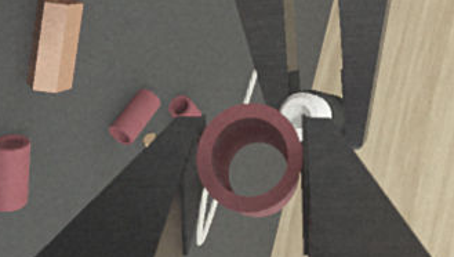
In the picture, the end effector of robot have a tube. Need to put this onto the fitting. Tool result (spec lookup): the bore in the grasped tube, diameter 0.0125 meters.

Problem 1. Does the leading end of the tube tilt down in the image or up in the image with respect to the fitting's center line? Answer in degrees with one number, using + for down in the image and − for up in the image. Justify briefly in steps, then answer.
Leading end at x=258, y=173
30 mm back along its center line: x=250, y=158
If it were straight, that would be at x=208, y=186
The difference has a component of 28.4 px up in the image
At about 6.27 px/mm, that's 28.4 / 6.27 = 4.5 mm
Its back end leans asin(4.5 / 30) = 9° that way, so its leading end points down in the image
Answer: +9
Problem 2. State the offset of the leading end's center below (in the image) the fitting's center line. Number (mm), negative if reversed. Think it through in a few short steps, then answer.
Leading end at x=258, y=173, fitting at x=299, y=116
Gap along the axis ≈ 26.3 mm
Pushed straight on, it lands at x=287, y=165
Its miss has a component of 49.0 px down in the image
Scale that way ≈ 4.11 px/mm
Offset = 49.0 / 4.11 = 11.9 mm
Answer: +11.9
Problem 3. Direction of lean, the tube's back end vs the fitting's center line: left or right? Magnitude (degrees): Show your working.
Leading end at x=258, y=173
30 mm back along its center line: x=250, y=158
If it were straight, that would be at x=208, y=186
The difference has a component of 39.2 px right
At about 5.73 px/mm, that's 39.2 / 5.73 = 6.8 mm
Its back end leans asin(6.8 / 30) = 13° that way, so its leading end points left
Answer: Right, 13 degrees
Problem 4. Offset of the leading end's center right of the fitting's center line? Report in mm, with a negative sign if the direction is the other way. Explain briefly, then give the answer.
Leading end at x=258, y=173, fitting at x=299, y=116
Gap along the axis ≈ 26.3 mm
Pushed straight on, it lands at x=287, y=165
Its miss has a component of 11.9 px left
Scale that way ≈ 3.88 px/mm
Offset = 11.9 / 3.88 = 3.1 mm
Answer: -3.1
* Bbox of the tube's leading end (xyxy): [217, 131, 298, 216]
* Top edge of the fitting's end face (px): x=299, y=97
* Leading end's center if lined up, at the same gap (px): x=273, y=115
